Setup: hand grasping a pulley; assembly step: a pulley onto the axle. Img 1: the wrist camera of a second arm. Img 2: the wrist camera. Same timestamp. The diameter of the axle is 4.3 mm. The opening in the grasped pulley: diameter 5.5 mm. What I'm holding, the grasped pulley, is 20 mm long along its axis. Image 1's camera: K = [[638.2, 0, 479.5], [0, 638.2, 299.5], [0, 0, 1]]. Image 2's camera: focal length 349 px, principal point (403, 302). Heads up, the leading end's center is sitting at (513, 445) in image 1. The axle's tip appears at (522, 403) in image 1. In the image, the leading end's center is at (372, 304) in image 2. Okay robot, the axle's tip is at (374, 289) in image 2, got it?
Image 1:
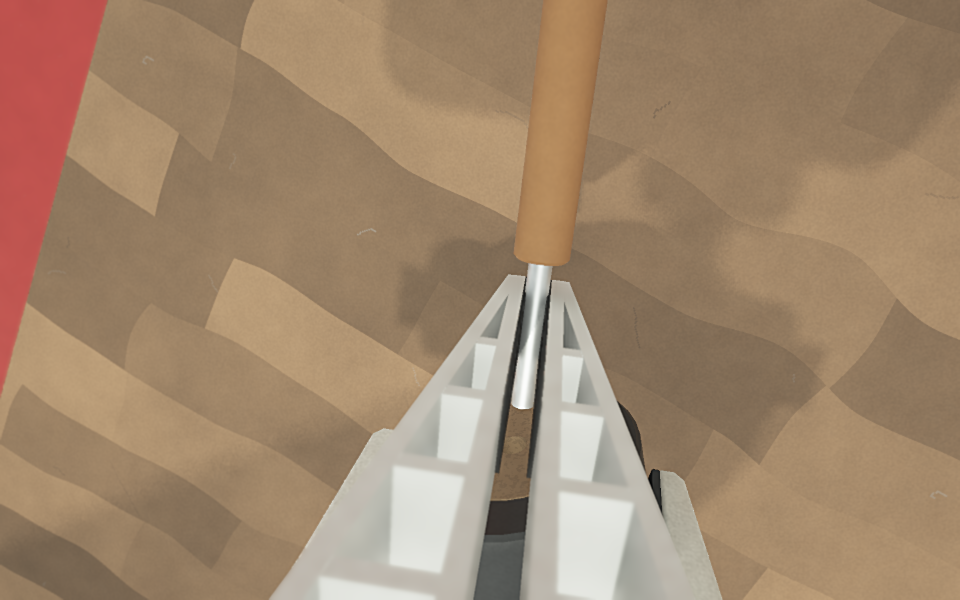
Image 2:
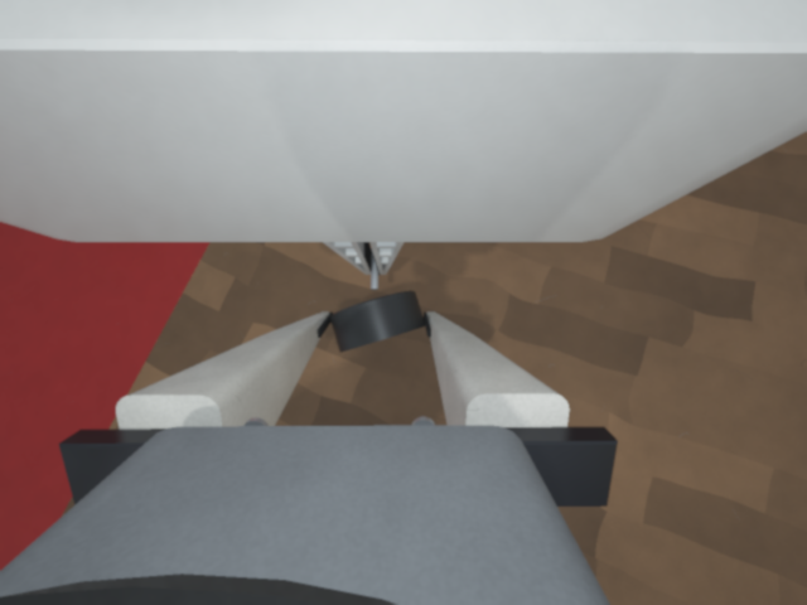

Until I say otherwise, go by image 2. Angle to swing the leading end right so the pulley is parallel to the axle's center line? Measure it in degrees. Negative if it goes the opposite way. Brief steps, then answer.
Leading end at (372, 304)
10 mm back along its center line: (378, 321)
If it were straight, that would be at (372, 322)
The difference has a component of 5.6 px right
At about 1.85 px/mm, that's 5.6 / 1.85 = 3.0 mm
Its tail end leans asin(3.0 / 10) = 17° that way, so its leading end points left
So: 17
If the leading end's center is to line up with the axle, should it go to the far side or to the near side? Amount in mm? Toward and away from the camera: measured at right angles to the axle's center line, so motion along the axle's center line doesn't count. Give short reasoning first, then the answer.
Image 2: leading end at (372, 304), axle at (374, 289)
Image 1: leading end at (513, 445), axle at (522, 403)
Let g be the gap along the axis, d the offset away from image 2's camera, and s the offset to the right in image 2
s ≈ -0.7 mm
In image 2 it looks 8.1 mm out along the axis: 0.97 g + 0.25 d = 8.1
In image 1 it looks 8.1 mm out along the axis: 0.89 g - 0.45 d - 0.04 s = 8.1
Solving: g = 8.6 mm, d = -0.9 mm
So: 0.9 mm to the far side
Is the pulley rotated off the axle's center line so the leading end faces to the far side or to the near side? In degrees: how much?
6° to the near side
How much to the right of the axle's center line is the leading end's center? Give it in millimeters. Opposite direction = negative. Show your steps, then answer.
Leading end at (372, 304), axle at (374, 289)
Gap along the axis ≈ 8.6 mm
Pushed straight on, it lands at (373, 288)
Its miss has a component of 1.3 px left
Scale that way ≈ 1.82 px/mm
Offset = 1.3 / 1.82 = 0.7 mm
So: -0.7
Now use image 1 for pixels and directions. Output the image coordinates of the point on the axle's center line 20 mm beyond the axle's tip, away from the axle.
(510, 493)
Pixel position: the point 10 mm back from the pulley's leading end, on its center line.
(522, 485)
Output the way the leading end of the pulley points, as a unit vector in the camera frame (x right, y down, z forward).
[-0.21, -0.90, -0.39]
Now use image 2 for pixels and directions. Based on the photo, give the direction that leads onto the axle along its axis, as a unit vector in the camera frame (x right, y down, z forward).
[0.00, -0.98, 0.22]
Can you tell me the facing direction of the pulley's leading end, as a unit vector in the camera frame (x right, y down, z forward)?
[-0.29, -0.95, 0.08]
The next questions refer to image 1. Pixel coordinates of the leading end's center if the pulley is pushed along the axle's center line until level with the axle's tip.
(518, 405)
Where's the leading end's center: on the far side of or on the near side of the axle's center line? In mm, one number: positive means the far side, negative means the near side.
-0.9
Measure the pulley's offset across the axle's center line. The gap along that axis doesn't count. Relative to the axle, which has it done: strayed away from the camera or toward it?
toward
